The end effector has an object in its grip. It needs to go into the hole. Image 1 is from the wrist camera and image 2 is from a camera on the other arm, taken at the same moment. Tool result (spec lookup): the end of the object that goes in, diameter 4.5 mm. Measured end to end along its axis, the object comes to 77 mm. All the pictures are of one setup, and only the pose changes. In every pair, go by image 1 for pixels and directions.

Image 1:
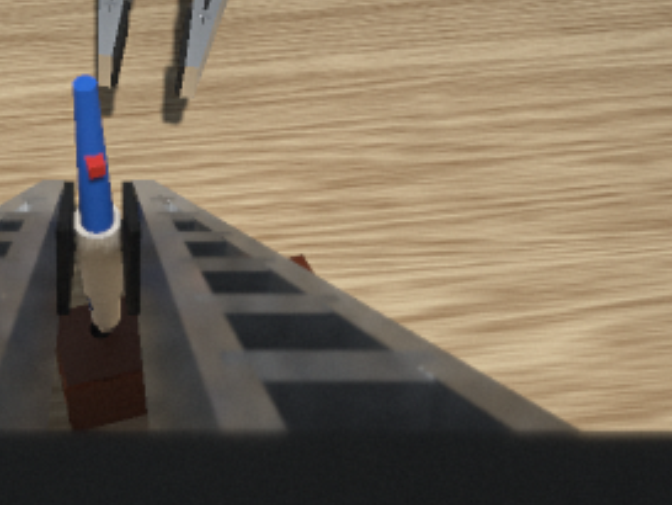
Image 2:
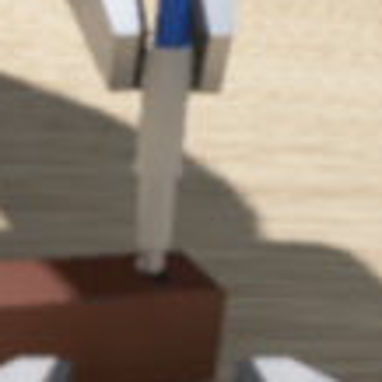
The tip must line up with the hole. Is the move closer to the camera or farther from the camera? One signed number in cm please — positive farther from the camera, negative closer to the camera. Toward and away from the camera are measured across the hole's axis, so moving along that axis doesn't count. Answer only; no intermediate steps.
+0.01

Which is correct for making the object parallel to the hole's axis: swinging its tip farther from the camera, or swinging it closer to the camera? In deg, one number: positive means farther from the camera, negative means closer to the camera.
-7

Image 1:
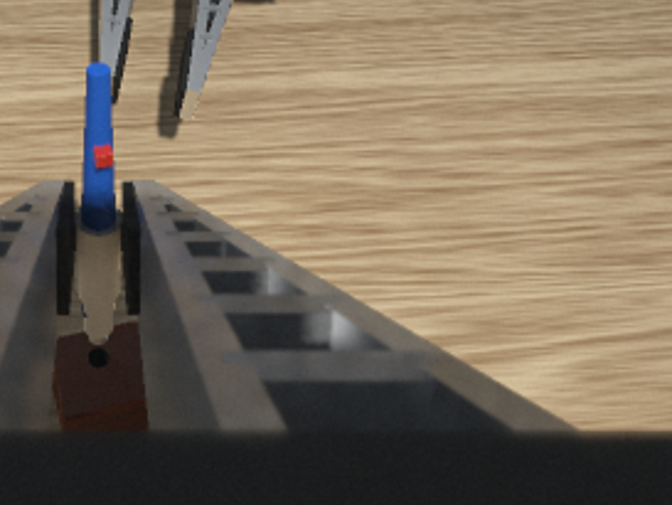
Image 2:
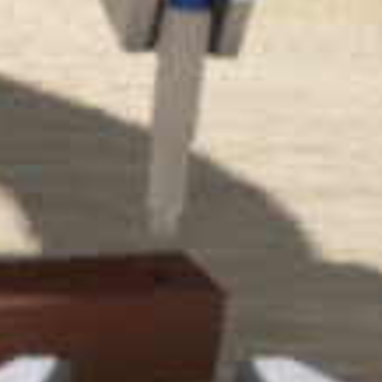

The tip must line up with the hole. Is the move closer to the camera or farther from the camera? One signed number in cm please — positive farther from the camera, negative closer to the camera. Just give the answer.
0.00

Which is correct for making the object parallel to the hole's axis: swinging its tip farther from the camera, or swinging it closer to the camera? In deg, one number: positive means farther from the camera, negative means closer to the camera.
0

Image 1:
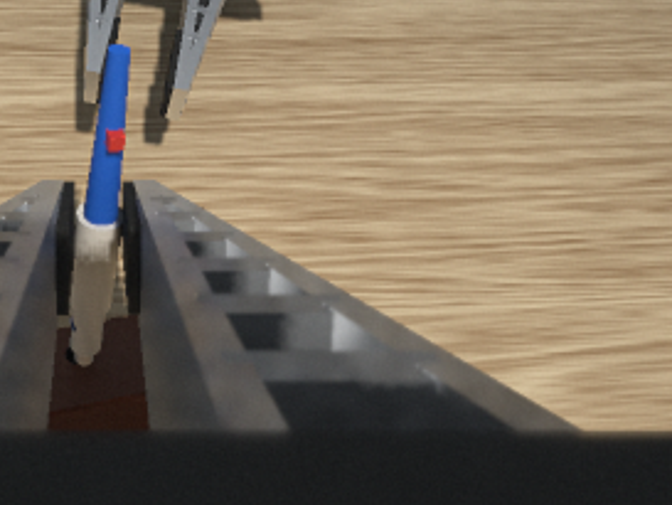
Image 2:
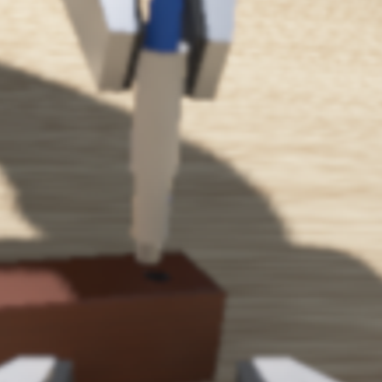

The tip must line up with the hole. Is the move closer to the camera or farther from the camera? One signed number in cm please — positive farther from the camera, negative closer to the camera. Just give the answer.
+0.26

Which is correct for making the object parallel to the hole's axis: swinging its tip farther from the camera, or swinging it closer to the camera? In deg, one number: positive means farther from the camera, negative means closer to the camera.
+5

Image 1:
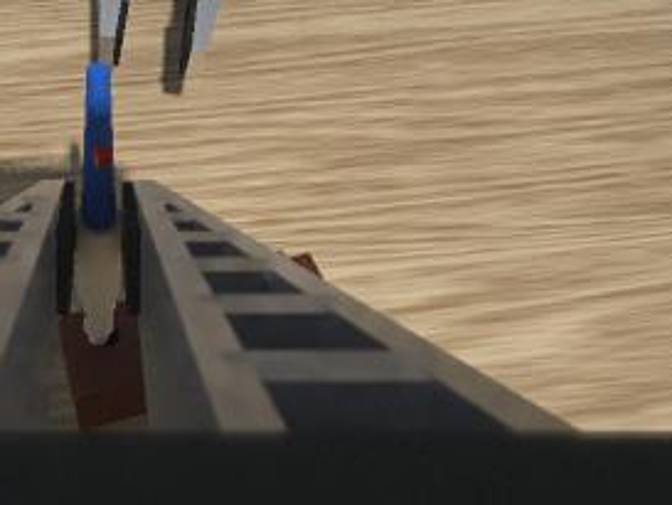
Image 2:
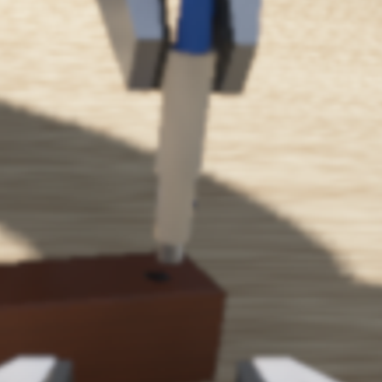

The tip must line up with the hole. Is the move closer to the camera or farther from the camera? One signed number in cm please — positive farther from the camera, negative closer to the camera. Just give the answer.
+0.16

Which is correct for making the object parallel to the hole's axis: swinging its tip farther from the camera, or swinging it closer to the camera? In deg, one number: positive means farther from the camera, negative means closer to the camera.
+6

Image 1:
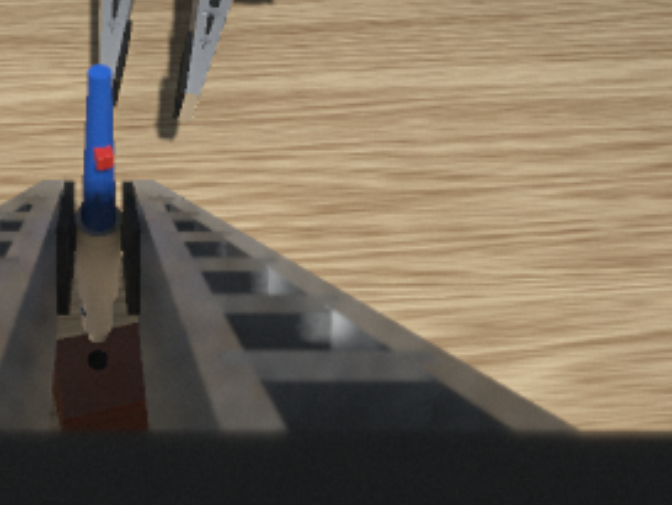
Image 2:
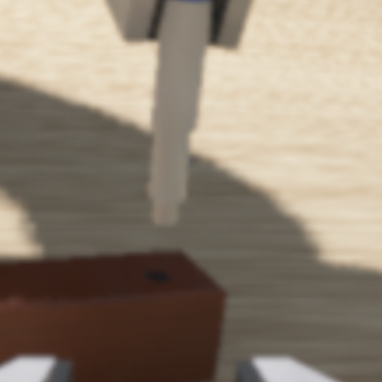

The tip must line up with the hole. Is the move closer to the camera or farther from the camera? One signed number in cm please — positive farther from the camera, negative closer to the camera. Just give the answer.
-0.03

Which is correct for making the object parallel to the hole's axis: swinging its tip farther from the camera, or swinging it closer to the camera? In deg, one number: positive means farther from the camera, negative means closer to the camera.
0
